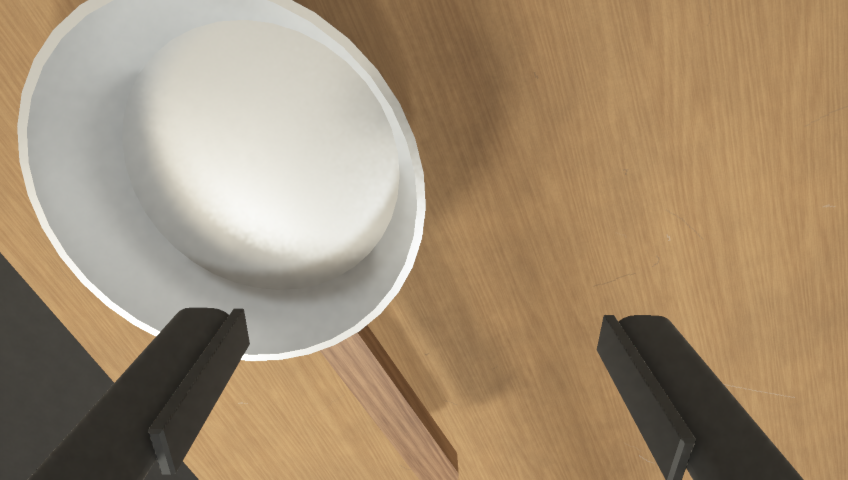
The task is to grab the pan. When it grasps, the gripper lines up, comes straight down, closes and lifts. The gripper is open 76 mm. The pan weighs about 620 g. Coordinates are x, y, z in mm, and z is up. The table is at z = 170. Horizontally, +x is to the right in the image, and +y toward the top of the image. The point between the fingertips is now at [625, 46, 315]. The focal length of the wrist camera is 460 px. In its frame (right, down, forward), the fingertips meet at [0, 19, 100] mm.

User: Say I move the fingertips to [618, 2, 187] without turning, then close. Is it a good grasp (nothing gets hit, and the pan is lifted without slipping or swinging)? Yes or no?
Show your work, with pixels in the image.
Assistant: Open fingertips: [338, 251] and [487, 253]
Their height above the table: 17 mm
Way in: clear.
The fingers overlap it by 32 mm from their tips.
Width at the pads: 15 mm
Once gripped, the pads press on it about 30° from head-on.
Weight: about 620 g
Center of mass: [263, 191], 70 mm horizontally from the middle of where it's gripped
That's more twist than the pads can resist.
Answer: No

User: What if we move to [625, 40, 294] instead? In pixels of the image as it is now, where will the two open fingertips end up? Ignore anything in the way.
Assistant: [279, 297] and [568, 302]

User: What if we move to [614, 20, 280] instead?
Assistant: [266, 331] and [512, 336]

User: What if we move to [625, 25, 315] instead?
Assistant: [262, 401] and [585, 407]

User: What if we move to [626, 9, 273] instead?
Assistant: [315, 344] and [544, 348]

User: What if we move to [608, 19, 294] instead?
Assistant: [230, 363] and [500, 367]

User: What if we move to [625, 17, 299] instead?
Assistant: [284, 379] and [563, 384]

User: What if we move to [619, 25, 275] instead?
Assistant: [284, 307] and [525, 311]
